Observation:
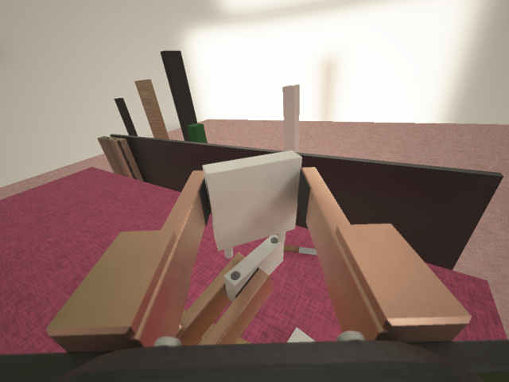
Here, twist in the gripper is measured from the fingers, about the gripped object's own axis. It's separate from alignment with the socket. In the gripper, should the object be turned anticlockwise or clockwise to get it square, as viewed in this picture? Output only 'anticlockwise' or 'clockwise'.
clockwise
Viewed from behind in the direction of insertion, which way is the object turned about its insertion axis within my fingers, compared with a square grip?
Anticlockwise
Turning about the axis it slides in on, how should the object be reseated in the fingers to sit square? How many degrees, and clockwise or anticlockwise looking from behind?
20 degrees clockwise
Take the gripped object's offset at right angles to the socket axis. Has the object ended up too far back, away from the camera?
Yes
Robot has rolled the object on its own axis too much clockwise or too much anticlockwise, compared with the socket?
clockwise
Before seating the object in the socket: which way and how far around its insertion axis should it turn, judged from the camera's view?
counterclockwise 27°
